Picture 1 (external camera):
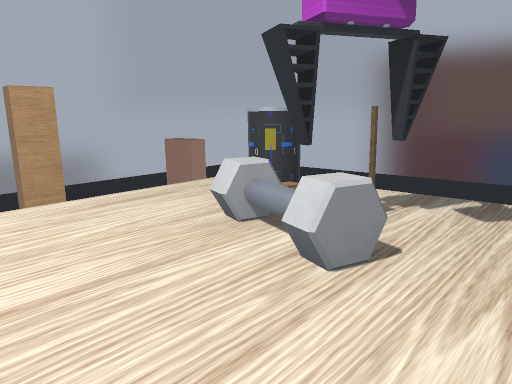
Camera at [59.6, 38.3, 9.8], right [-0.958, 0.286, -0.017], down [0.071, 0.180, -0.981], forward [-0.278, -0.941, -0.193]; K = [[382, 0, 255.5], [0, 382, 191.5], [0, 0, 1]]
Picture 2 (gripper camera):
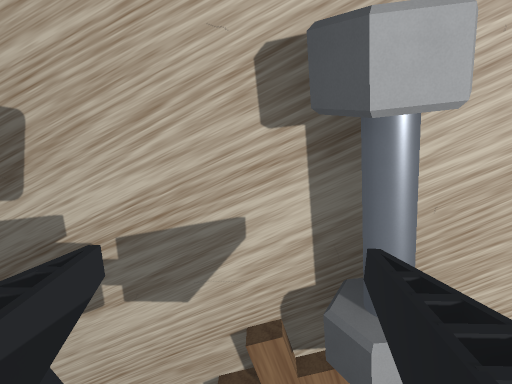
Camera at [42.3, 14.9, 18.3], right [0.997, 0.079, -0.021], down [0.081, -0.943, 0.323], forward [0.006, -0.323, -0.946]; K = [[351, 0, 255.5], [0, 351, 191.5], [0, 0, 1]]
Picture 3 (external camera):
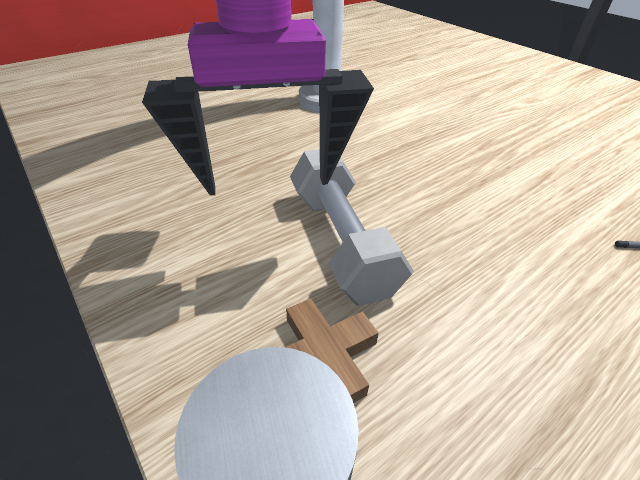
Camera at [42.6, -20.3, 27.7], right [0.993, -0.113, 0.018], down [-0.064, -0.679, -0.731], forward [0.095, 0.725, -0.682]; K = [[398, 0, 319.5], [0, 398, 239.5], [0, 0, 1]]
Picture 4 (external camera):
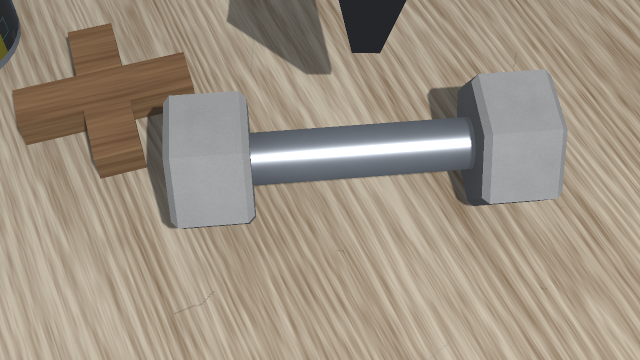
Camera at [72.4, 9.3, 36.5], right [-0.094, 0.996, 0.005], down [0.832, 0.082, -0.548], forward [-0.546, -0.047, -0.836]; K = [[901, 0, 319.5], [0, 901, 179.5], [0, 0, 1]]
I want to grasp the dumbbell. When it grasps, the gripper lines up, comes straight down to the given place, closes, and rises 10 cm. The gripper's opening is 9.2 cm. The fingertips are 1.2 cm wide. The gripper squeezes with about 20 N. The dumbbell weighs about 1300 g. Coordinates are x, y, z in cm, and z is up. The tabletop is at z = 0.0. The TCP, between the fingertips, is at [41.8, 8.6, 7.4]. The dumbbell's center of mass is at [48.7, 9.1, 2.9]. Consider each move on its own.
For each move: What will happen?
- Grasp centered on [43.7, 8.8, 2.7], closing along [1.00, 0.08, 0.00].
A finger hits the dumbbell on the way in.
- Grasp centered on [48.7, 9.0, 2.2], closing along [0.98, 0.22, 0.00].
It's held firmly, and lifts cleanly.
